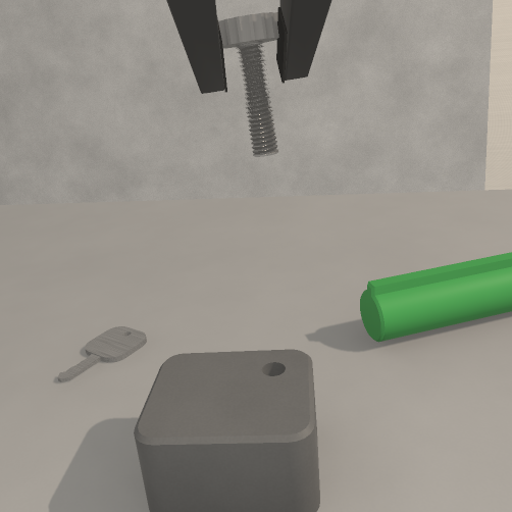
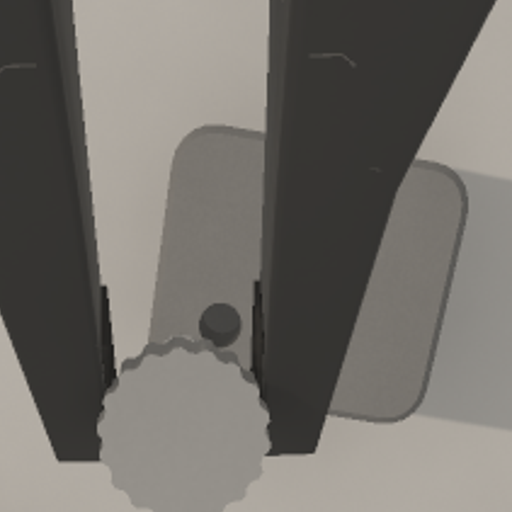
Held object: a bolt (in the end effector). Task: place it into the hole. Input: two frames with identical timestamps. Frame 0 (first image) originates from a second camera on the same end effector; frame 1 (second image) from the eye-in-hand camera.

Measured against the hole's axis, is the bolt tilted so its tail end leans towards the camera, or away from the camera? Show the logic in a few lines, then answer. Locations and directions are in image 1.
If it were straight, the bolt would be seen about 79° from end-on
It's seen about 82° from end-on
Its tail end leans 82 - 79 = 3° away from the camera, so its tip points towards the camera
=> Away
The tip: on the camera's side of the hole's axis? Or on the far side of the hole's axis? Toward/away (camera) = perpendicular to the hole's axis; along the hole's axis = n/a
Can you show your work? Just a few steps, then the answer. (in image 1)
Tip at (265, 154), hole at (273, 369)
Gap along the axis ≈ 75.9 mm
Pushed straight in, it lands at (285, 374)
Its miss has a component of 6.5 px towards the camera
Scale that way ≈ 1.72 px/mm
Offset = 6.5 / 1.72 = 3.8 mm
=> Camera's side
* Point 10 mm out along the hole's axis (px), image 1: (271, 343)
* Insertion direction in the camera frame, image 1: [0.09, 0.95, 0.31]
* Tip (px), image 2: (181, 363)
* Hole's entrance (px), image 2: (220, 325)
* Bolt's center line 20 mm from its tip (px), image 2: (182, 398)
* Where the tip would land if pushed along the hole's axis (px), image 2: (201, 303)
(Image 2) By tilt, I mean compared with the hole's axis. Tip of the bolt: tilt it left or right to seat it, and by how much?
Right by 3°
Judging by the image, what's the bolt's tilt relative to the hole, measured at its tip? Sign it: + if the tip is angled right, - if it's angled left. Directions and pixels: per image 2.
-3°
